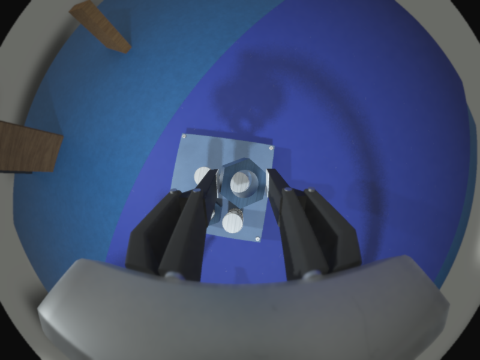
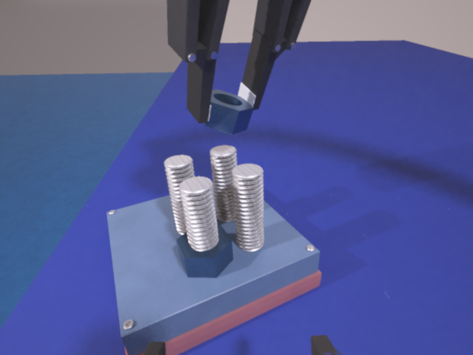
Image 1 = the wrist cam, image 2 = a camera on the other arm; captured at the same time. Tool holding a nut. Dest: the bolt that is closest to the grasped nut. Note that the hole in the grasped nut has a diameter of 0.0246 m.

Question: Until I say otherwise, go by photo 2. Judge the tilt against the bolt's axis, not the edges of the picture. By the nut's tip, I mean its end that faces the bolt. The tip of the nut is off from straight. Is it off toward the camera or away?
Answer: away
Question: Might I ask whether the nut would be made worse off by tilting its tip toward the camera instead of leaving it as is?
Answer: No
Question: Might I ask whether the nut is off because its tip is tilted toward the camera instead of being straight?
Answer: No
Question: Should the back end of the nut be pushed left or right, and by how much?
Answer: Left, 19°
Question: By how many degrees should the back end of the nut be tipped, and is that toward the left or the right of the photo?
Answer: 19°, toward the left.
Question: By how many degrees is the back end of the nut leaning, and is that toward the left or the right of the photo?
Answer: 19°, toward the right.
